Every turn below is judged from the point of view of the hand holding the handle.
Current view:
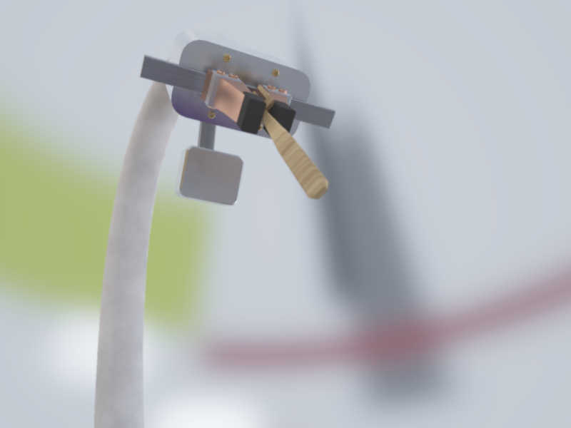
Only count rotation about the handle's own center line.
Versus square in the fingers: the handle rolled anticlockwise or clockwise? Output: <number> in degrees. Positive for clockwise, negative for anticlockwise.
-26.2

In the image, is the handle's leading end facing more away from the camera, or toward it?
Toward

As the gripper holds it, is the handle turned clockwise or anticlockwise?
Anticlockwise
